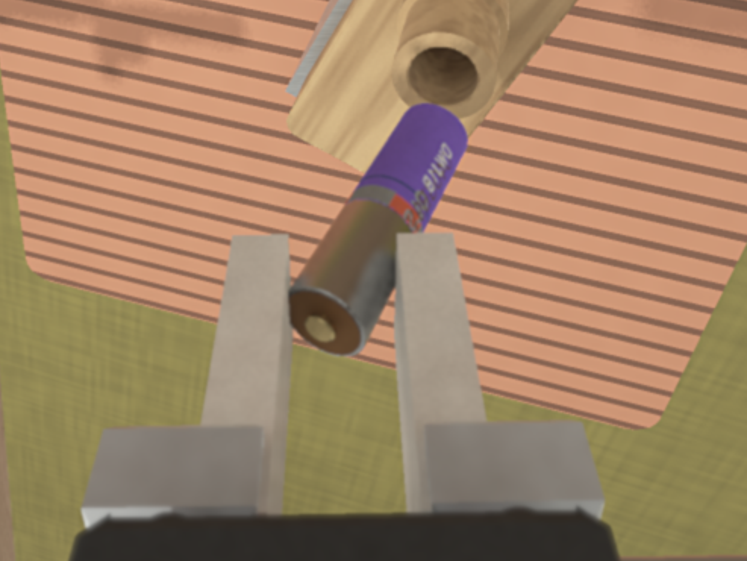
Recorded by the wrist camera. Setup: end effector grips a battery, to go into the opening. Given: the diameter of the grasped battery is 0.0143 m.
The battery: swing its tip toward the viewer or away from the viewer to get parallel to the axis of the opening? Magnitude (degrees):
3 degrees away
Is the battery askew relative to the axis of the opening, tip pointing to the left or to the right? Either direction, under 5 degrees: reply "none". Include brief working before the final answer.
Tip at (434, 131)
50 mm back along its center line: (322, 324)
If it were straight, that would be at (395, 338)
The difference has a component of 75.5 px to the left
At about 6.68 px/mm, that's 75.5 / 6.68 = 11.3 mm
Its back end leans asin(11.3 / 50) = 13° that way, so its tip points to the right
Final answer: Right
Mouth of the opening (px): (442, 77)
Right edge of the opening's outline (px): (477, 84)
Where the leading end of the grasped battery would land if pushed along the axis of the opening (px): (445, 75)
